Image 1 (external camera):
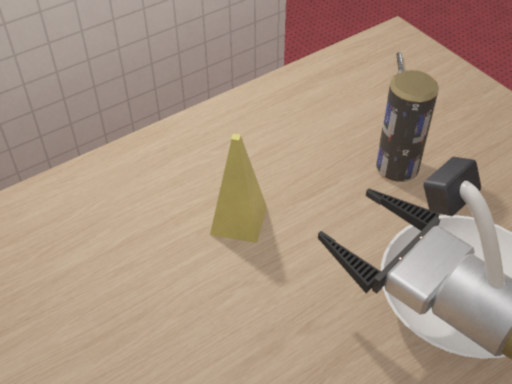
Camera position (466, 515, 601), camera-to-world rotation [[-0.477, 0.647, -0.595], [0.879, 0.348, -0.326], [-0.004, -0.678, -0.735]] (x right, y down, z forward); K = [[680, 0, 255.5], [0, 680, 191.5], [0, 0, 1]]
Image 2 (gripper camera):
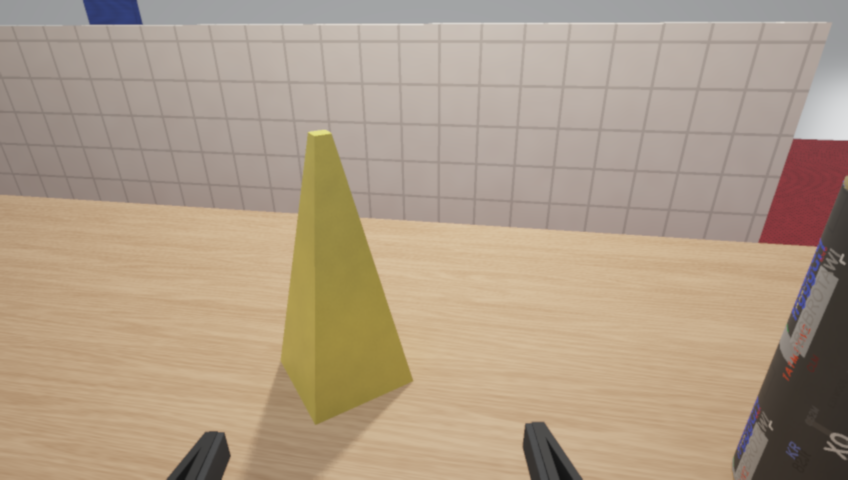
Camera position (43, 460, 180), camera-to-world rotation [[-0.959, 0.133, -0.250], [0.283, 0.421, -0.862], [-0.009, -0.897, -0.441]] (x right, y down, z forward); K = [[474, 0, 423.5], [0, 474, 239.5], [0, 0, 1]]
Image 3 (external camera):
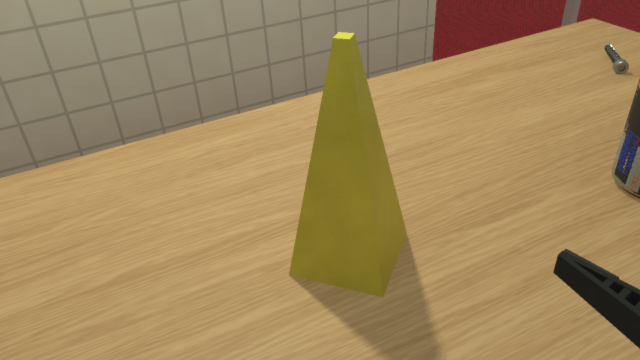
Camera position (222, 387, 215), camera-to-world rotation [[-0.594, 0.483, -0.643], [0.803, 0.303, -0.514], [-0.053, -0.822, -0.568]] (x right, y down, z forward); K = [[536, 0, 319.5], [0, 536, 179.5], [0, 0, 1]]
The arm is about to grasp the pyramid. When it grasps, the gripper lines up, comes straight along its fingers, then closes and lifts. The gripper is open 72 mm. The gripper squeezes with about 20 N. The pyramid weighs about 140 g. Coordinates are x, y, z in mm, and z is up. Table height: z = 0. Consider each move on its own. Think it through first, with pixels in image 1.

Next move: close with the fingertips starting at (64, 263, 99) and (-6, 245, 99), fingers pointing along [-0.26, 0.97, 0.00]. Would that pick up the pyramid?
Open fingertips: (229, 184) and (246, 137)
Their height above the table: 99 mm
Way in: clear.
The fingers overlap it by 12 mm from their tips.
Width at the pads: 20 mm
Once gripped, the pads press on it about 10° from head-on.
Weight: about 140 g
Center of mass: (238, 198)
The pads can hold that.
Answer: Yes.

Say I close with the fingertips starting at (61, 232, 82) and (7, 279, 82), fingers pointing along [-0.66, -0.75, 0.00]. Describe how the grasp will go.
Open fingertips: (205, 183) and (269, 166)
Their height above the table: 82 mm
Way in: clear.
The fingers overlap it by 12 mm from their tips.
They meet a corner or a slope.
That's too steep for friction to hold.
Answer: It slips out as the fingers close.
